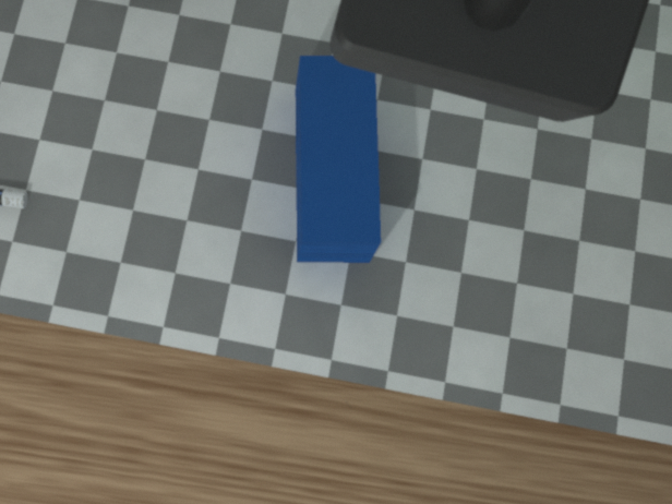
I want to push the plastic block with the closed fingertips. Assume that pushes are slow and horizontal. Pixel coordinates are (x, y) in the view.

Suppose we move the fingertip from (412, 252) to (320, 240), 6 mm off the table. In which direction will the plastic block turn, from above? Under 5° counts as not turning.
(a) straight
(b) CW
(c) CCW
b
